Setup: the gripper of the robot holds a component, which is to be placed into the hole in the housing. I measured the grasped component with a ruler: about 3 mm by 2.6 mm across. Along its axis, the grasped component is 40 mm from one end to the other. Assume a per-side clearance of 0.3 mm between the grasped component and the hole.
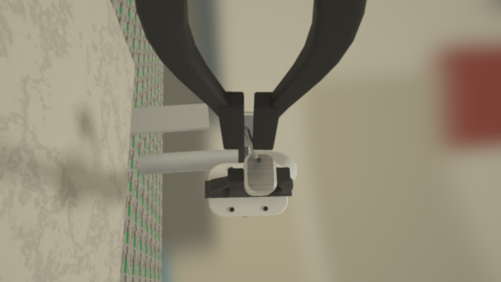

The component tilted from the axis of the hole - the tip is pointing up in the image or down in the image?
Down
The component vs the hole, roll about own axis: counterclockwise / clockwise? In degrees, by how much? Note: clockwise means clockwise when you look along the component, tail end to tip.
Hard to tell from this view: probably between 13° clockwise and 37° counterclockwise. A closer look or another angle would help.
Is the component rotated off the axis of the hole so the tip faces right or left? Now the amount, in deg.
Right, 11°
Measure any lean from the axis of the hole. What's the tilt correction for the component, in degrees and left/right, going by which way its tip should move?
11° left
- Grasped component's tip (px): (255,156)
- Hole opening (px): (258,160)
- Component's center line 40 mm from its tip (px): (245,128)
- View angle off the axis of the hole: 12°
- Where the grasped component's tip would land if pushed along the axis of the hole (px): (254,160)
